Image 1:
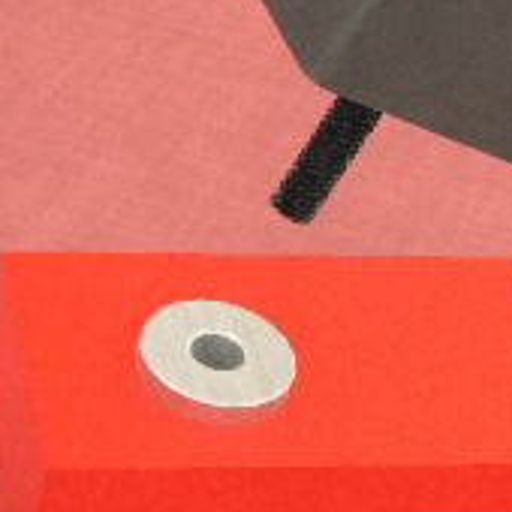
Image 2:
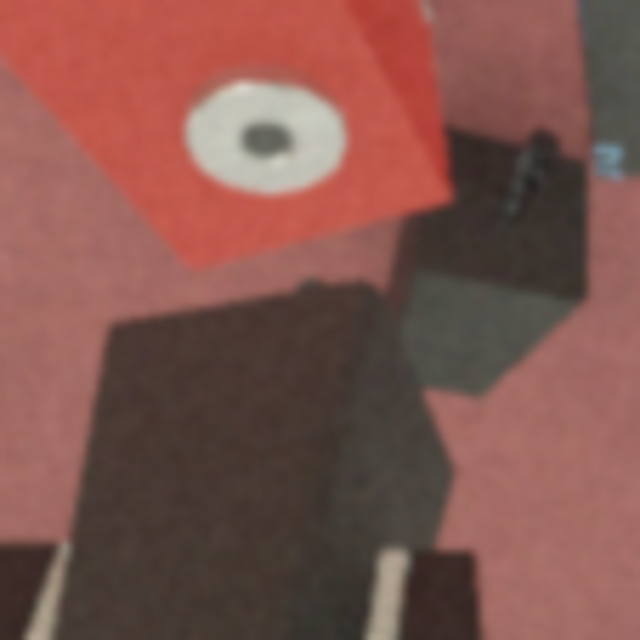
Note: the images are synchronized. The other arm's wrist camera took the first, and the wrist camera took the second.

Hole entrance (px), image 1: [218, 349]
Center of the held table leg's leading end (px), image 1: [289, 211]
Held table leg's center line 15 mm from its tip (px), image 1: [358, 108]
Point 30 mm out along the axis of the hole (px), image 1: [272, 169]
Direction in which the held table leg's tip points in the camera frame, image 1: [-0.41, 0.73, 0.55]
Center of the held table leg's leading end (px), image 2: [316, 295]
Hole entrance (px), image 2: [267, 142]
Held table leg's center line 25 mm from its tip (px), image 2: [285, 429]
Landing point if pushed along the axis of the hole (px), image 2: [304, 126]
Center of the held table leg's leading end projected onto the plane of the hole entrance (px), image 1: [236, 380]

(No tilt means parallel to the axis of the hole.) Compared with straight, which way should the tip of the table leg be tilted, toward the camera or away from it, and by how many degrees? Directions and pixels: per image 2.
Toward the camera, 16°

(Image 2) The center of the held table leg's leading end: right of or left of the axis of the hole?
Right

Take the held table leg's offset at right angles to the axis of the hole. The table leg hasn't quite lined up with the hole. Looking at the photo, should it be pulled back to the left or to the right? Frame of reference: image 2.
It should be pulled back to the left.

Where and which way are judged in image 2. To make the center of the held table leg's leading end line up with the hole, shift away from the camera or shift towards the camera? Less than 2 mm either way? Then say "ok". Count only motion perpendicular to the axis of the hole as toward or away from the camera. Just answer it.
Away

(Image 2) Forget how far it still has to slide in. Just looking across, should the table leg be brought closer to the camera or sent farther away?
farther away

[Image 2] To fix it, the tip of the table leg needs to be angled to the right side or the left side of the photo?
It needs to be angled to the left side.

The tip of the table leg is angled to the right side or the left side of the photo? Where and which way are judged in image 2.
It is angled to the right side.

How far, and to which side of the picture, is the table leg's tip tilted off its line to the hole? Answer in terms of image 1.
15° to the left

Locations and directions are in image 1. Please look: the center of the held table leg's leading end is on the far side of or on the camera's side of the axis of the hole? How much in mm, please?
5 mm to the camera's side

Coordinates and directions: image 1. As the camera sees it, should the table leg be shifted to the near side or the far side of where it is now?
the far side
